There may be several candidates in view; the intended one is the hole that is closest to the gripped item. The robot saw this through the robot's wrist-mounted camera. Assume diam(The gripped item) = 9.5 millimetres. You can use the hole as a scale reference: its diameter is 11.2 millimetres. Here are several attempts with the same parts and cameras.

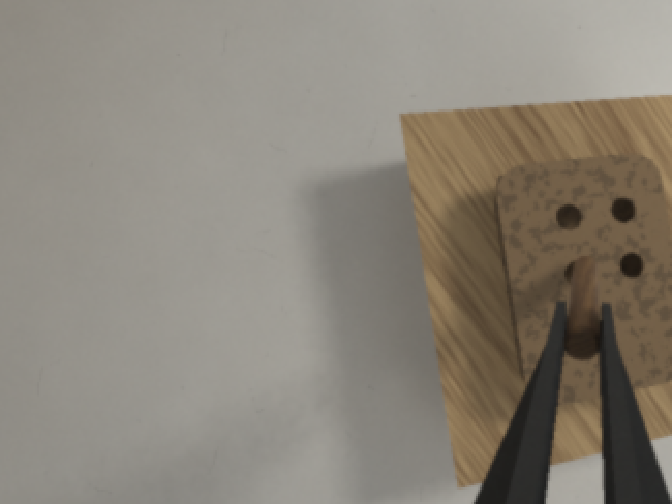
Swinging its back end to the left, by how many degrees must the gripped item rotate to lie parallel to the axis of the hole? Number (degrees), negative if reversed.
-12
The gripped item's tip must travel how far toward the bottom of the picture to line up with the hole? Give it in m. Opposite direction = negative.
0.003

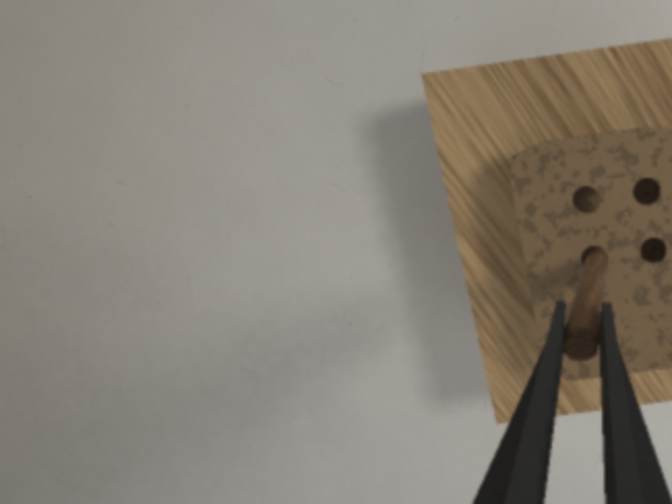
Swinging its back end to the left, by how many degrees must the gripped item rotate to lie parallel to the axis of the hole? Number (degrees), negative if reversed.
-3
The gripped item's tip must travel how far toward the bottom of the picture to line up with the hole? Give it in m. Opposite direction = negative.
-0.002

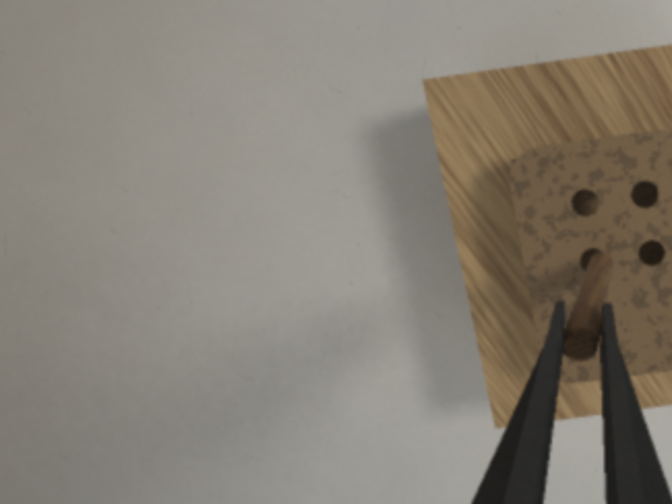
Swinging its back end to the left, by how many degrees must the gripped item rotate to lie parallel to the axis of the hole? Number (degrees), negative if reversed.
-5
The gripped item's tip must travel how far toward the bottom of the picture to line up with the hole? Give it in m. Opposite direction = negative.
0.000

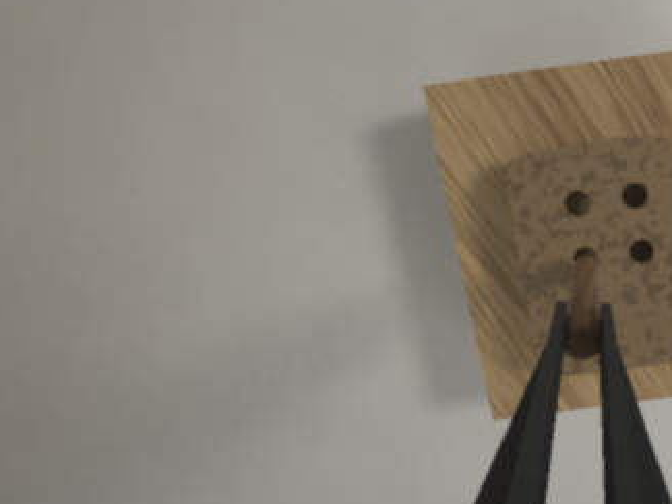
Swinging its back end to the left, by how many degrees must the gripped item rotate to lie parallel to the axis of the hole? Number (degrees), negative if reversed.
0
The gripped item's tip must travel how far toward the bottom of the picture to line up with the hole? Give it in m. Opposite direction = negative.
0.000
